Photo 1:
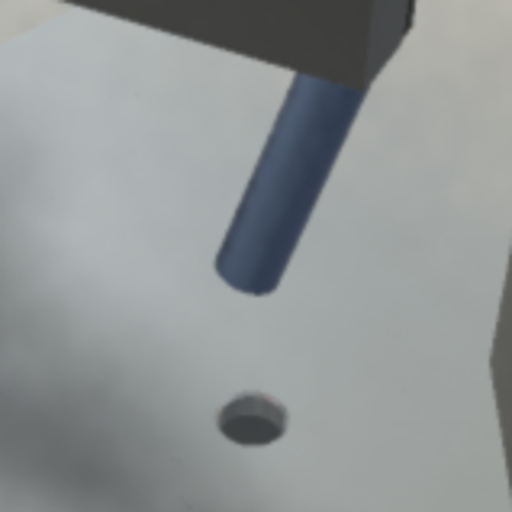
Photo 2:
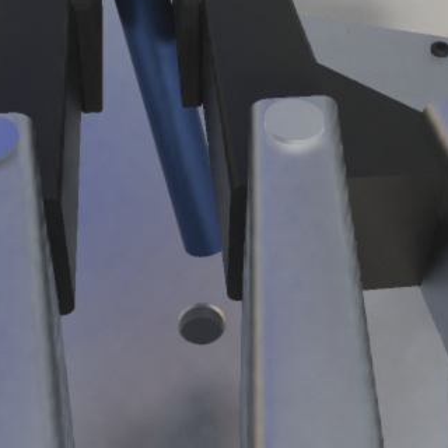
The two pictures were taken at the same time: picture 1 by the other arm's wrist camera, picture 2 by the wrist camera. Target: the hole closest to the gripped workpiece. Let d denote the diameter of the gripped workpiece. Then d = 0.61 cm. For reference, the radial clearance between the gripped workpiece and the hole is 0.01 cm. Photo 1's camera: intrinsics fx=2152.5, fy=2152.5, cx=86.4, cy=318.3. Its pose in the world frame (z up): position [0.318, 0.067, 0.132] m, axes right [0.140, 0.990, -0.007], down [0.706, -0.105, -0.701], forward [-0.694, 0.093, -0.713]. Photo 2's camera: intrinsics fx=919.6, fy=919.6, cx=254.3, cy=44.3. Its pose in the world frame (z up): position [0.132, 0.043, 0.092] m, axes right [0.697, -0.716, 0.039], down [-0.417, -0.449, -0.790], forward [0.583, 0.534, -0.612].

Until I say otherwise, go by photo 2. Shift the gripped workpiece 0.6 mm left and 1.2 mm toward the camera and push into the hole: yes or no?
No. That move goes the wrong way. Tilt the gripped workpiece's top 12 degrees right and 12 degrees toward the camera, pivoting on its bottom. Move the gripped workpiece 0.6 mm left and 1.2 mm away from the camera. Then push it straight in.
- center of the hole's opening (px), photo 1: (252, 418)
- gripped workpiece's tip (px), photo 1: (246, 271)
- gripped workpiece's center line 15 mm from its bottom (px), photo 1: (305, 140)
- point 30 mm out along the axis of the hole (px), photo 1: (269, 179)
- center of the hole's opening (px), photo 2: (201, 323)
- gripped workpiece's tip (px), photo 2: (207, 241)
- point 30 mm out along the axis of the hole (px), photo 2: (202, 173)
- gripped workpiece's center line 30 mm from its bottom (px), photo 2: (151, 33)
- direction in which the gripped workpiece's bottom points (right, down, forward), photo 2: [0.19, 0.88, 0.44]
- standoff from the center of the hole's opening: 19.0 mm
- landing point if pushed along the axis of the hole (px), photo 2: (206, 330)
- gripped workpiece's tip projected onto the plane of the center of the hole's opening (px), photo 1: (237, 416)
